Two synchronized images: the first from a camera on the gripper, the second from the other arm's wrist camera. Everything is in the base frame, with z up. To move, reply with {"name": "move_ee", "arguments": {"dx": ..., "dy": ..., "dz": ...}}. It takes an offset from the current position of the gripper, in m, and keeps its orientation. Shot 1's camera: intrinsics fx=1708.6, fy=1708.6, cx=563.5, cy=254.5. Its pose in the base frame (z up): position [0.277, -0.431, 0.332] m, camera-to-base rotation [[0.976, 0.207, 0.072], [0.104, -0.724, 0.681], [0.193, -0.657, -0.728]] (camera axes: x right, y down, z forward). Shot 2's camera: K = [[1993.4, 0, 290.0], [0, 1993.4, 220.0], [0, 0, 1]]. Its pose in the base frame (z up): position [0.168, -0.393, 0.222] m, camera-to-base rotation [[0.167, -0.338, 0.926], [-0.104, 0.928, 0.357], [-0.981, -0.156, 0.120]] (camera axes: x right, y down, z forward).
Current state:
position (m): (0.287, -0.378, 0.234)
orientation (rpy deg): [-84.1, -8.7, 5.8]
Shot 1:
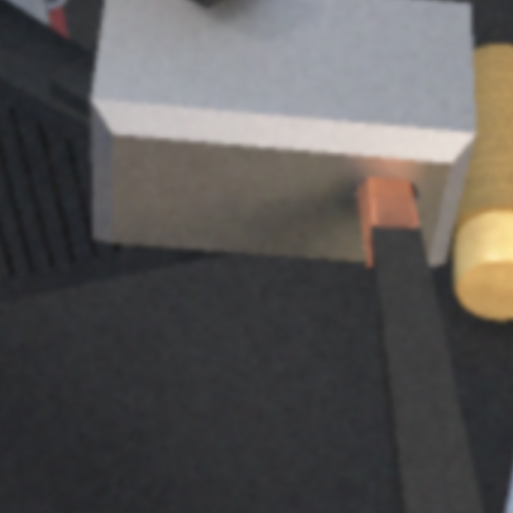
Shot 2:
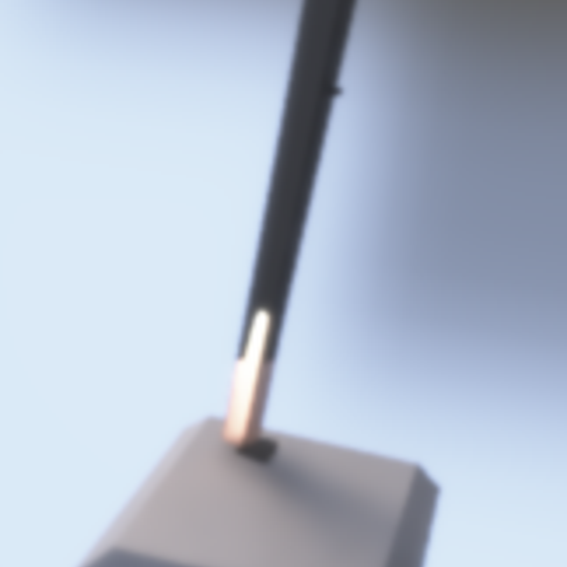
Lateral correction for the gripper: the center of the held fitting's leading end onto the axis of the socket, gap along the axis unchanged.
{"name": "move_ee", "arguments": {"dx": 0.000, "dy": 0.000, "dz": -0.001}}
